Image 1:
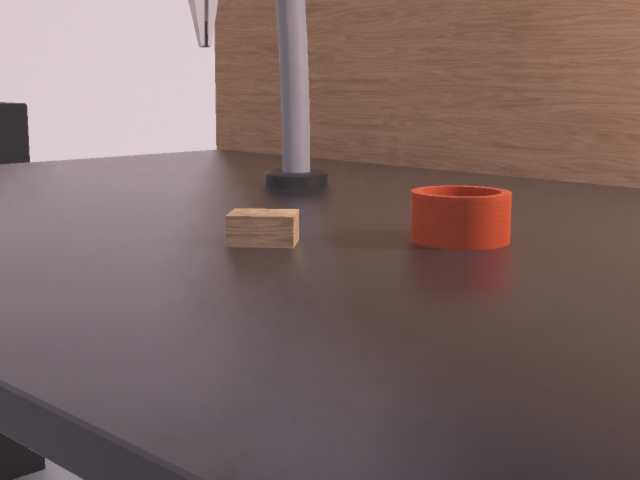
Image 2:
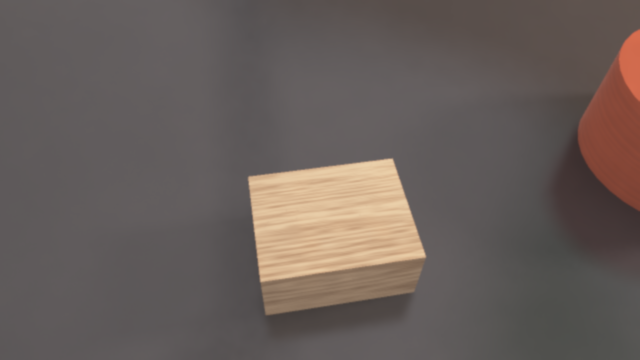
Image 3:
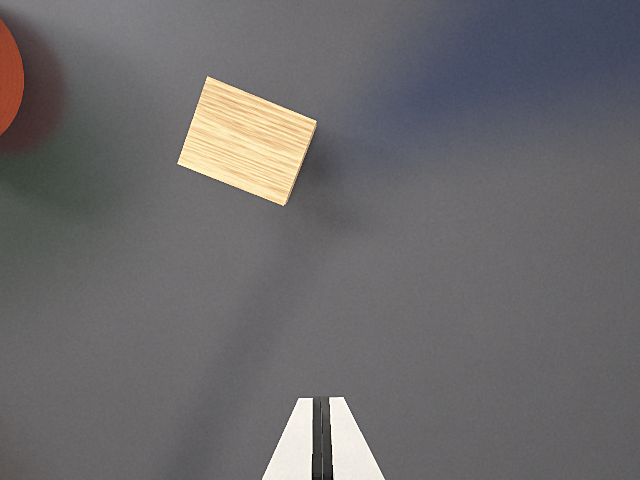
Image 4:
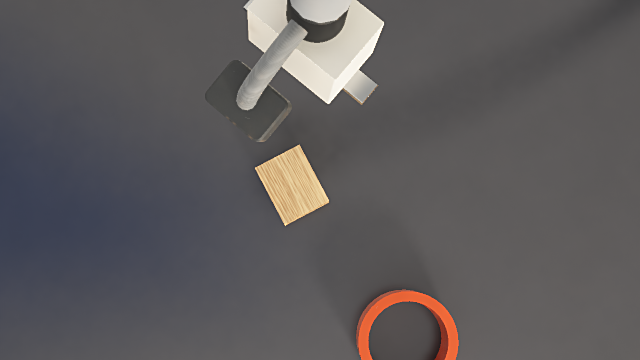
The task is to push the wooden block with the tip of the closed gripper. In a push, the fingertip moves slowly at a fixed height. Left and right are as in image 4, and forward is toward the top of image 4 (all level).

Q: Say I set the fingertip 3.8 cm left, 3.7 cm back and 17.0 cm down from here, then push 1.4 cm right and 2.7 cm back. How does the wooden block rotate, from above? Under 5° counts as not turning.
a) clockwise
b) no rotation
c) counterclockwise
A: b
